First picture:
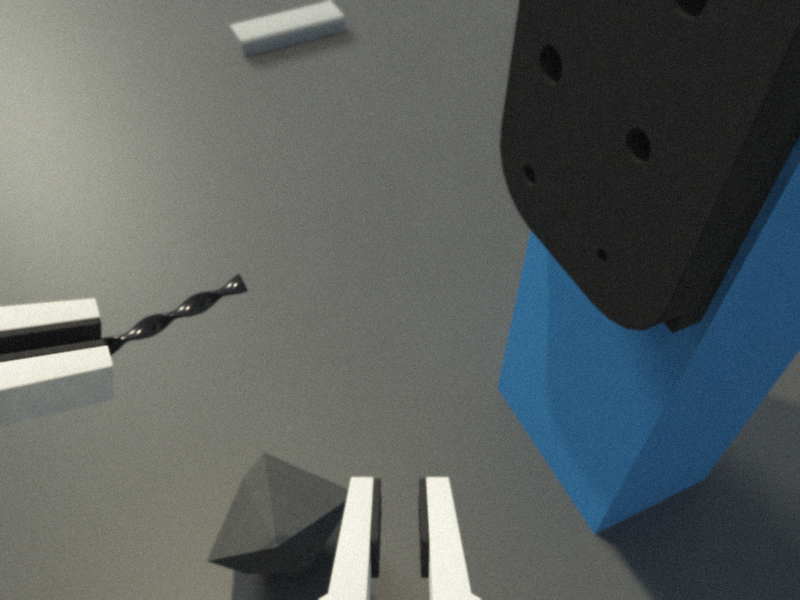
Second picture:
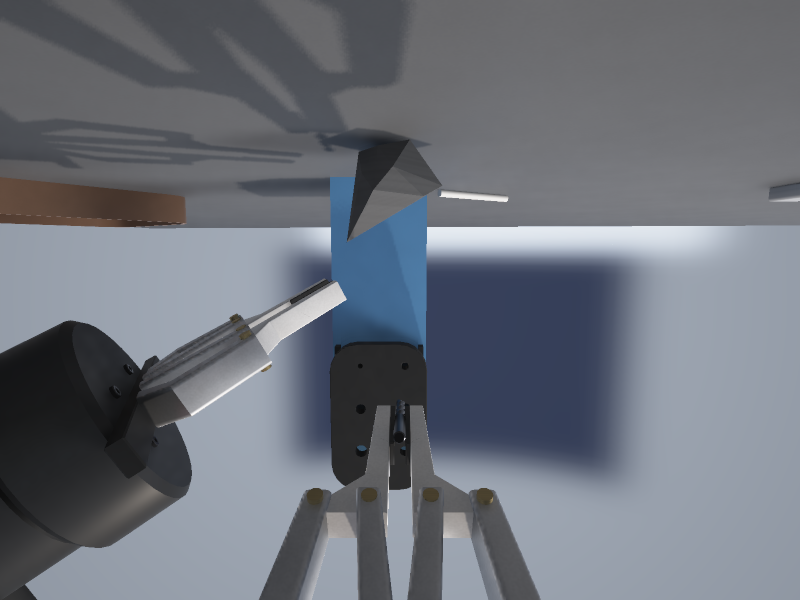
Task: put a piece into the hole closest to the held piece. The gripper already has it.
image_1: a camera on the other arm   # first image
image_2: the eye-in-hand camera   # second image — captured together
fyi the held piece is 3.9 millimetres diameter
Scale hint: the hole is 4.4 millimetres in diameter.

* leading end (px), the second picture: (400, 402)
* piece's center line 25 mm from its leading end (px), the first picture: (120, 340)

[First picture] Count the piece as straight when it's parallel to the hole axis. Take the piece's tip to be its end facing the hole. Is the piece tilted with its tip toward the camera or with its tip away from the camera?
It's tilted 7° with its tip toward the camera.
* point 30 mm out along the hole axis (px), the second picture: (405, 381)
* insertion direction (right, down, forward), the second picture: [0.00, -0.12, 0.99]
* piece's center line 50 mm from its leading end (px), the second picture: (399, 429)
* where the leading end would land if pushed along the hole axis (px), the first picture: (534, 188)
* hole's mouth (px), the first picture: (529, 174)
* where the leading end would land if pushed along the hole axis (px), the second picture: (400, 363)
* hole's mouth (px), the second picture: (404, 366)

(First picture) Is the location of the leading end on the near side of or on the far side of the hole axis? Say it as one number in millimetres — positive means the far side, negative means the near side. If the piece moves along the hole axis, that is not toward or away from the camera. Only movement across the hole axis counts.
-1
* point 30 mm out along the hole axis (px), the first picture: (405, 214)
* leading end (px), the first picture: (243, 282)

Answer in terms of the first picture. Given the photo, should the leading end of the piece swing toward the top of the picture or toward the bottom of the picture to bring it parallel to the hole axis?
down

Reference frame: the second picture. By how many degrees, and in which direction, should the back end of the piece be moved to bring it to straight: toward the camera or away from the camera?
10°, away from the camera

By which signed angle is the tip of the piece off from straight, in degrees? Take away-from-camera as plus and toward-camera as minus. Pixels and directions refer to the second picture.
+10°
